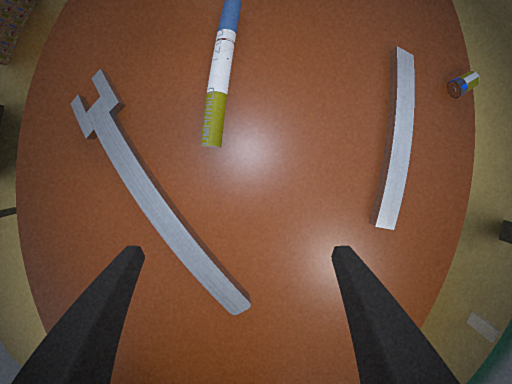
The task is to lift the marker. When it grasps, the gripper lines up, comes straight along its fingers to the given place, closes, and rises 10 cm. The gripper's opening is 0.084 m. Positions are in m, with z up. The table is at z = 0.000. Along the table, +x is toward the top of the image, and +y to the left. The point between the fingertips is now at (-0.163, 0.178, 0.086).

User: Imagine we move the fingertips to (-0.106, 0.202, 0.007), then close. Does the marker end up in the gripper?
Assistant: Yes.

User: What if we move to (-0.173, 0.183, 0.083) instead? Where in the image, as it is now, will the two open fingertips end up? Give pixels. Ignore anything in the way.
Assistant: (139, 266) and (317, 269)

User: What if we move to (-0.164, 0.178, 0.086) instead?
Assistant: (143, 252) and (332, 252)

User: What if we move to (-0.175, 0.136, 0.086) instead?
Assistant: (234, 280) and (402, 264)

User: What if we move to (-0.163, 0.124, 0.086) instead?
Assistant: (263, 257) and (422, 241)

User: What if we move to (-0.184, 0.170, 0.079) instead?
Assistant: (169, 284) and (337, 282)

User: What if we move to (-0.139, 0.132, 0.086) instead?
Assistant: (242, 199) and (418, 195)

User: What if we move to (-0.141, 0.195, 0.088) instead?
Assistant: (105, 203) and (299, 202)
